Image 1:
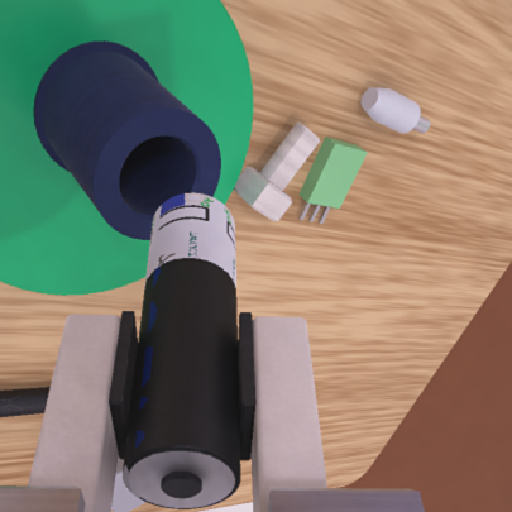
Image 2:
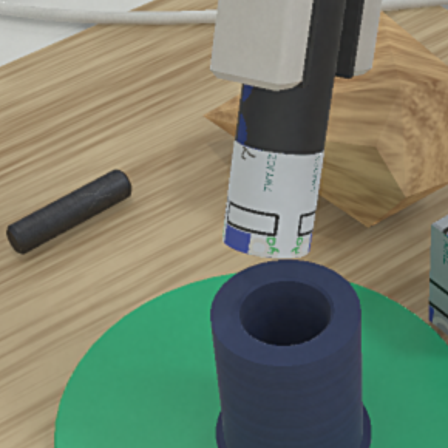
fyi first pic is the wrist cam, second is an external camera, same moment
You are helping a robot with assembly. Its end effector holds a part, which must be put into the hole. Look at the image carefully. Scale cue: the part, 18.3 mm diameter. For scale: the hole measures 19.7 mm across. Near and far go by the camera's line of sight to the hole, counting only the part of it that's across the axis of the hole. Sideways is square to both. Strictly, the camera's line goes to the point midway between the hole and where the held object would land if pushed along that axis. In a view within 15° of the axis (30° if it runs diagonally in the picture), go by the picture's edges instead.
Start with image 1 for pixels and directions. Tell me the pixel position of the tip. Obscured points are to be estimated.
[193, 228]
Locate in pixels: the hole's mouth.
[159, 178]
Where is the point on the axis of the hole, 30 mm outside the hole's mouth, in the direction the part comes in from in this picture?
[218, 243]
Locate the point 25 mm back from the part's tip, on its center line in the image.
[190, 305]
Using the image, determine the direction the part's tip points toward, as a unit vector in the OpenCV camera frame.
[0.00, -0.75, 0.66]
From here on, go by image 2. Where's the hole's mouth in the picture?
[284, 310]
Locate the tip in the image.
[265, 245]
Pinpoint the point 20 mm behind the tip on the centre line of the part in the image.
[278, 152]
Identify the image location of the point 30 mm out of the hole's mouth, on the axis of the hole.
[277, 204]
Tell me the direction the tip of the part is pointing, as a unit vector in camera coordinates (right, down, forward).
[-0.11, 0.96, 0.25]
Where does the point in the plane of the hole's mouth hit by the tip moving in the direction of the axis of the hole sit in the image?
[270, 305]
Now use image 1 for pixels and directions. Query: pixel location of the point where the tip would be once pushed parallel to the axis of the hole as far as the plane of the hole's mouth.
[161, 191]
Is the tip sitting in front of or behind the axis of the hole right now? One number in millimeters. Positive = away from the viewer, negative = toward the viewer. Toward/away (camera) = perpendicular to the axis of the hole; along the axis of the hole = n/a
3.0
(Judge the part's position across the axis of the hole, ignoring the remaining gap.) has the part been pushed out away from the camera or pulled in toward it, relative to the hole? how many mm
pushed out away from the camera, 3.0 mm
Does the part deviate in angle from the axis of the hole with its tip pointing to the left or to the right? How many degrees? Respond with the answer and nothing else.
24.5° right
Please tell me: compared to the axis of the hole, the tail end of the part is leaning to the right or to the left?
Left
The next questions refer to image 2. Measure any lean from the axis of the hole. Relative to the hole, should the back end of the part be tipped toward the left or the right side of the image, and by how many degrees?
Toward the left side, 11.5 degrees
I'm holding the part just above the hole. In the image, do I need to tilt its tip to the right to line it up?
Yes
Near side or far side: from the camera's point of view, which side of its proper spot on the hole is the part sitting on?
Far side
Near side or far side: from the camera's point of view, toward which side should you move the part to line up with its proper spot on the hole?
Near side
